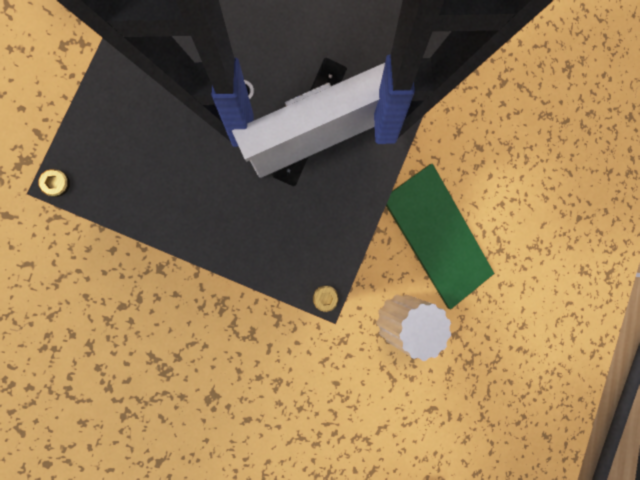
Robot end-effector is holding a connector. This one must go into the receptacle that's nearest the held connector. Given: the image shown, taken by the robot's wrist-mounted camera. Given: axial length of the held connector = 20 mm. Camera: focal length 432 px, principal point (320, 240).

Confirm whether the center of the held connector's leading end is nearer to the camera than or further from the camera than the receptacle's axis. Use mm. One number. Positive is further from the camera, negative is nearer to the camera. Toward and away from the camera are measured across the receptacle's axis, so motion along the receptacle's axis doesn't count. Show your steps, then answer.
Leading end at (316, 139), receptacle at (310, 121)
Gap along the axis ≈ 1.9 mm
Pushed straight in, it lands at (315, 141)
Its miss has a component of 17.6 px nearer to the camera
Scale that way ≈ 3.57 px/mm
Offset = 17.6 / 3.57 = 4.9 mm
Final answer: -4.9
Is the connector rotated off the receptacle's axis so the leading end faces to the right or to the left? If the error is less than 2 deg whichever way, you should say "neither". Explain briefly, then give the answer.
Leading end at (316, 139)
20 mm back along its center line: (315, 110)
If it were straight, that would be at (324, 116)
The difference has a component of 9.8 px to the left
At about 4.46 px/mm, that's 9.8 / 4.46 = 2.2 mm
Its tail end leans asin(2.2 / 20) = 6° that way, so its leading end points to the right
Final answer: Right
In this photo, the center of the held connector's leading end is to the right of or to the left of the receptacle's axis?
Right
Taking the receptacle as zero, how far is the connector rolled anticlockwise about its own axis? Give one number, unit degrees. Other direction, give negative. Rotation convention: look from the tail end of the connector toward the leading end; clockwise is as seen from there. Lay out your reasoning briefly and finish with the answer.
Across its leading end, its midline runs from (254, 167) to (376, 112)
Matched to the receptacle, that would run from (289, 201) to (342, 80)
So it's rolled about 42° clockwise
Final answer: -42
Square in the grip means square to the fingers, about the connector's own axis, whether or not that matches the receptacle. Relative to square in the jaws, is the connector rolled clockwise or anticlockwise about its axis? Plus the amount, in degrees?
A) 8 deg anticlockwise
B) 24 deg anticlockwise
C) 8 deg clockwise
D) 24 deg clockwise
B
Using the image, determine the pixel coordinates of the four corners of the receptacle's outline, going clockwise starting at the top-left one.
(324, 56), (347, 67), (295, 187), (271, 176)
